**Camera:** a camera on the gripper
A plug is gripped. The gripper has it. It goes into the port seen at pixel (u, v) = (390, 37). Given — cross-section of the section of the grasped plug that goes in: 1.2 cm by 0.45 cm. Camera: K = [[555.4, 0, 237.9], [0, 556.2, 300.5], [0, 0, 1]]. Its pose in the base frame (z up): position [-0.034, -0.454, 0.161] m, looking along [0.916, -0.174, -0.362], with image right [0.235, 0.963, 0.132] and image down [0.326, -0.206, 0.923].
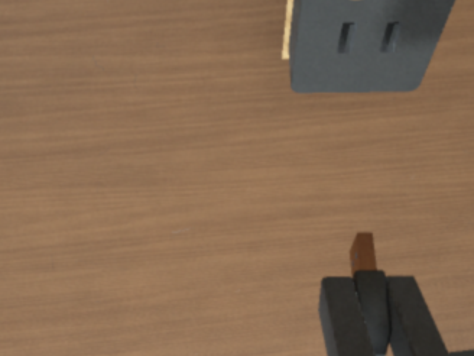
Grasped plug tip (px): [360, 241]
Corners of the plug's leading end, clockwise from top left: [356, 232], [372, 231], [363, 251], [348, 251]
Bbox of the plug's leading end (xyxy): [348, 231, 372, 251]
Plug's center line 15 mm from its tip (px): [365, 289]
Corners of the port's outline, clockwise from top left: [387, 22], [403, 21], [393, 52], [378, 53]
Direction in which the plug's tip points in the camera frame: [-0.02, -0.93, 0.37]
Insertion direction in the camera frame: [-0.02, -0.93, 0.37]
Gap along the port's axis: 71.4 mm
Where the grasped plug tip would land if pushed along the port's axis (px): [340, 53]
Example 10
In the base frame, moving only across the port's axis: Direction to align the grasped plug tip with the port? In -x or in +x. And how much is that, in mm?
-x, 2.4 mm
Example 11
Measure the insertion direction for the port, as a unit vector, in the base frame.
[0.03, 0.11, -0.99]
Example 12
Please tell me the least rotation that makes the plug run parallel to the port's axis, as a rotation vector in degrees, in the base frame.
[0, 0, 0]
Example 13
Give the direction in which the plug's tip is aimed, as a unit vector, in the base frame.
[0.03, 0.11, -0.99]
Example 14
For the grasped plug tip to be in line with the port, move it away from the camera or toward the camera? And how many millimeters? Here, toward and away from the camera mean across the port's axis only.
Toward, 1.3 mm
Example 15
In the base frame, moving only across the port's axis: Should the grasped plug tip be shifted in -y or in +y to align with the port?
+y
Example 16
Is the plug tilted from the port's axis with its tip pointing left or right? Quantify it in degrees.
0°
